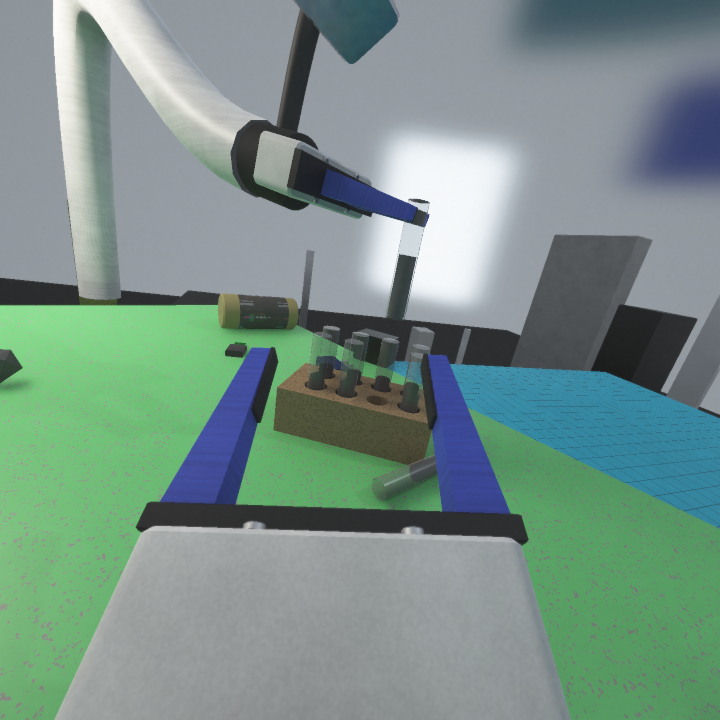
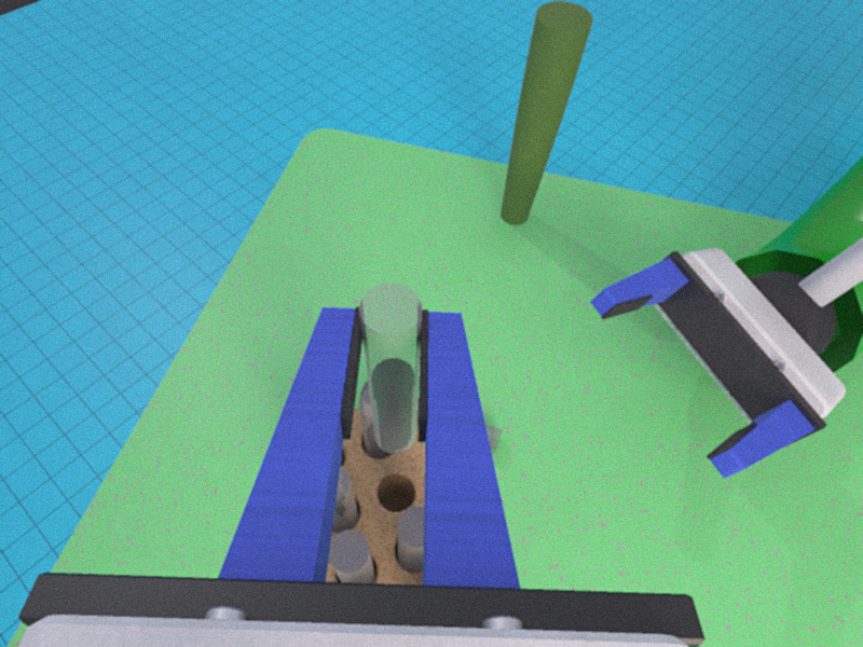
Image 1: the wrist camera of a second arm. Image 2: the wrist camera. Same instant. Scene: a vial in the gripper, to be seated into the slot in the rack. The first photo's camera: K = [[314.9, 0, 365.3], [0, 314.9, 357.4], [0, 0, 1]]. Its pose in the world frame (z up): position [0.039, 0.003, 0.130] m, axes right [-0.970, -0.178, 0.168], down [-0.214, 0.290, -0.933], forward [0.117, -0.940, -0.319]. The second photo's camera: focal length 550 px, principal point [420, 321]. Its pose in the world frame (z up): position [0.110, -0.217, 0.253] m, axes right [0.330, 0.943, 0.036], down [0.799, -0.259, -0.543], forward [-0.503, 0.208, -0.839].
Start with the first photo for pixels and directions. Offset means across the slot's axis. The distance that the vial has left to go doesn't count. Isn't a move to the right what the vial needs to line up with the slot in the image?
No
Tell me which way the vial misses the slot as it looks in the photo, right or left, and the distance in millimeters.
Right, 0.9 millimeters
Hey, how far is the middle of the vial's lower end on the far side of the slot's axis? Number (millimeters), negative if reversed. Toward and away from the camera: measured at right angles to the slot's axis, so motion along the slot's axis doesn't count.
-0.2
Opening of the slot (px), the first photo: [377, 399]
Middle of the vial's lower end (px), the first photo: [394, 318]
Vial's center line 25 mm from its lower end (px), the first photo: [402, 278]
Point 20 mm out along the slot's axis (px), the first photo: [382, 373]
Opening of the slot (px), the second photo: [396, 492]
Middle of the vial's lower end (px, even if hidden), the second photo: [395, 434]
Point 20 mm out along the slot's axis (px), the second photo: [396, 476]
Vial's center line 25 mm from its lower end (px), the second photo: [394, 400]
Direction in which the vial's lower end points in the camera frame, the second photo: [-0.02, 0.54, 0.84]
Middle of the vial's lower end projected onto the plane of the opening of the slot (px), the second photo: [395, 490]
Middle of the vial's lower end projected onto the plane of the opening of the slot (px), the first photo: [378, 400]
